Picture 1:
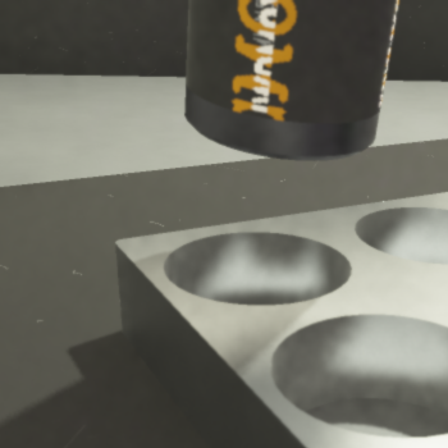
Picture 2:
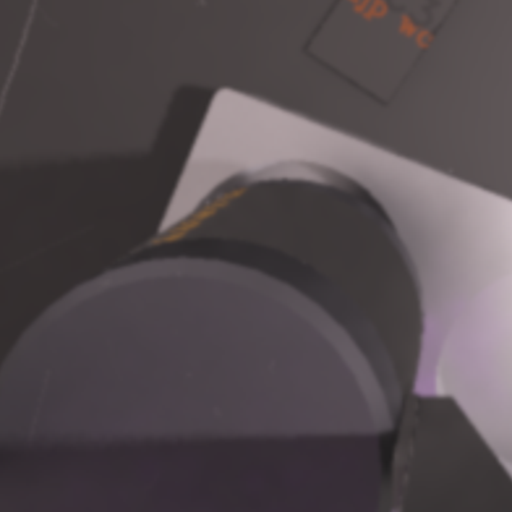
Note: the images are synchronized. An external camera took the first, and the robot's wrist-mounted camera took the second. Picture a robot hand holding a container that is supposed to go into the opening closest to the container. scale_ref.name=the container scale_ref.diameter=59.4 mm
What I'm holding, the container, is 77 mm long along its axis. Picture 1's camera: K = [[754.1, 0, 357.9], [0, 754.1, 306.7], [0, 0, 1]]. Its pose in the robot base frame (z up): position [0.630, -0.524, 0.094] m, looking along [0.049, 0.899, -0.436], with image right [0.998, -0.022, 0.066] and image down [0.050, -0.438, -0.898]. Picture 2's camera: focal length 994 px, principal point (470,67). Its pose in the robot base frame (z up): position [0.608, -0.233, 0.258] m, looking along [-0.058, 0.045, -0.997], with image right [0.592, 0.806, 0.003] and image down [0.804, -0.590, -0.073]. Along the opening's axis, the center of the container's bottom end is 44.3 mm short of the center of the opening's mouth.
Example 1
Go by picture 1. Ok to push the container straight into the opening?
Not yet. Swing the container's tail end 5° to the left and 5° away from the viewer, pivoting on its leading end. Shift the container 6.3 mm to the left and 5.3 mm toward the viewer. Then guide it straight in.
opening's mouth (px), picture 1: (259,264)
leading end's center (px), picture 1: (281,128)
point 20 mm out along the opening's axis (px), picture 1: (259,207)
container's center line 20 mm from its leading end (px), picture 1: (287,64)
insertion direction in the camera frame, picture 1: [-0.07, 0.90, 0.44]
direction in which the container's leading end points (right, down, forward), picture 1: [-0.15, 0.85, 0.50]
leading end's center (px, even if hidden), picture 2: (288,312)
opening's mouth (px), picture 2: (288,278)
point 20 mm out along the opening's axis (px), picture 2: (273,289)
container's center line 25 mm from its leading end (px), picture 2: (264,350)
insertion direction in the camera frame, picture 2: [0.00, 0.07, 1.00]
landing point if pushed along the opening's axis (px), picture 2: (319,283)
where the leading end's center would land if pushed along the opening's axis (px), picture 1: (278,259)
